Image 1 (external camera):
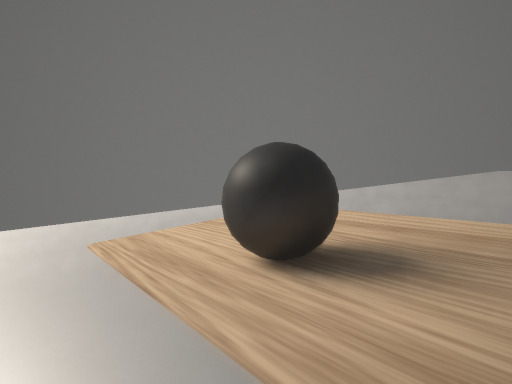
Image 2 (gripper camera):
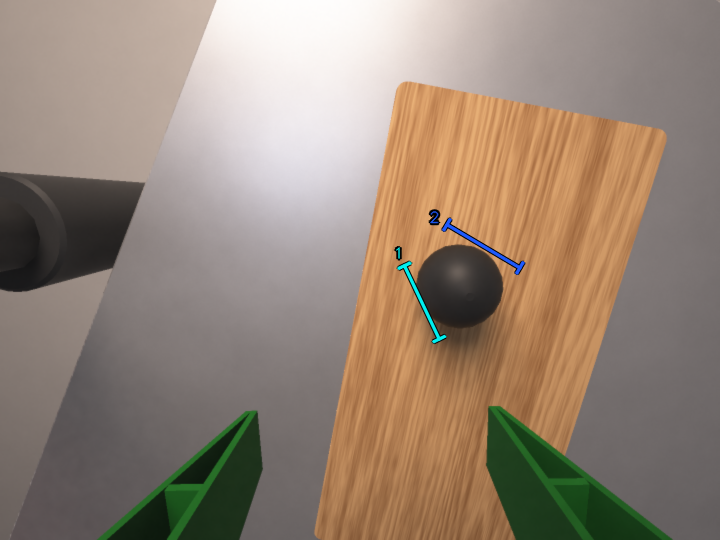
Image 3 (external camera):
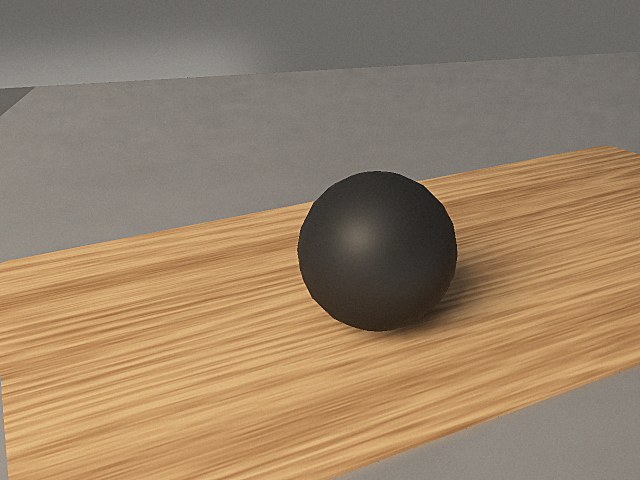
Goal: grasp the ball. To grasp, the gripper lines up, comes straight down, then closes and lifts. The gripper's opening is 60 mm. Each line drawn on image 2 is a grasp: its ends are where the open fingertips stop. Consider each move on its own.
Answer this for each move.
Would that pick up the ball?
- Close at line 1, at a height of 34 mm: No.
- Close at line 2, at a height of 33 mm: No.
